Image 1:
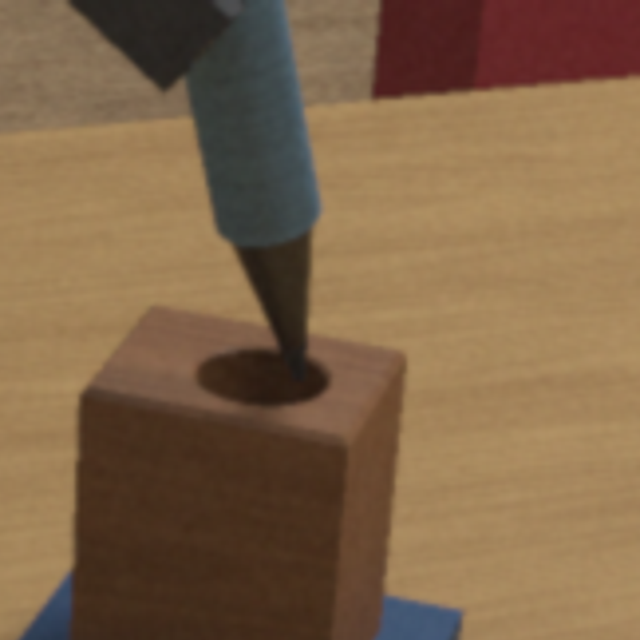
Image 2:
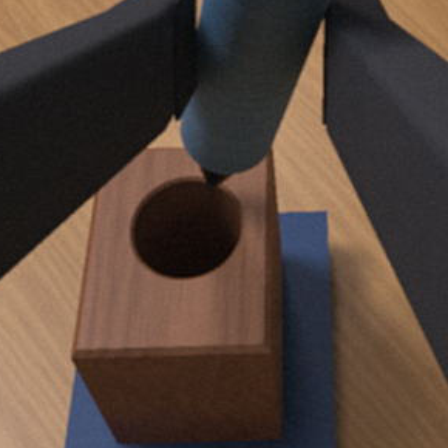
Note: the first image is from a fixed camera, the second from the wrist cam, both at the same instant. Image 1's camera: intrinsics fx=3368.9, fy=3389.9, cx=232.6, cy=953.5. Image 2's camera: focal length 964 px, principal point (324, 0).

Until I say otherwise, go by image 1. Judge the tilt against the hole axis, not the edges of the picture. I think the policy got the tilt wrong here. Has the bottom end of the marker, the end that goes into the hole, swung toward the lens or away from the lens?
away
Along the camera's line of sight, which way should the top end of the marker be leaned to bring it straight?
Away from the camera
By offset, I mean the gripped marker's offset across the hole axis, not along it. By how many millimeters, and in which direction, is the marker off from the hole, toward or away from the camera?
6.9 mm toward the camera
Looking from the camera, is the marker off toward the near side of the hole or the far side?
Near side
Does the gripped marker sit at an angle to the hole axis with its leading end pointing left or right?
right
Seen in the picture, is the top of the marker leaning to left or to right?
left
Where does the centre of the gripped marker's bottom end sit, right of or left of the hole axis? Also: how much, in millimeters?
right, 6.5 mm
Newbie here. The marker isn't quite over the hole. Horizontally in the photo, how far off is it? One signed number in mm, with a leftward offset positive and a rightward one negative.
-6.5 mm
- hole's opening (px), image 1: (261, 375)
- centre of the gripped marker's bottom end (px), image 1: (300, 379)
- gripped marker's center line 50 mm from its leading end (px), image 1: (248, 112)
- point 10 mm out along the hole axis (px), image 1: (265, 320)
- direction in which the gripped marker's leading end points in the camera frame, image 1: [0.18, 0.72, 0.67]
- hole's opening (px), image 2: (187, 226)
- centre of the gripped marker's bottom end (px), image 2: (211, 184)
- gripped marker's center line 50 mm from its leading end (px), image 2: (239, 87)
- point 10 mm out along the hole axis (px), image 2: (181, 202)
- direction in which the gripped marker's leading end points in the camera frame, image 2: [-0.19, 0.49, 0.85]
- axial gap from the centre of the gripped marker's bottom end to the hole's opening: 2.9 mm
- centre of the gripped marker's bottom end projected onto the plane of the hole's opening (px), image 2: (213, 191)
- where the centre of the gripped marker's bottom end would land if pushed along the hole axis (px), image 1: (298, 395)
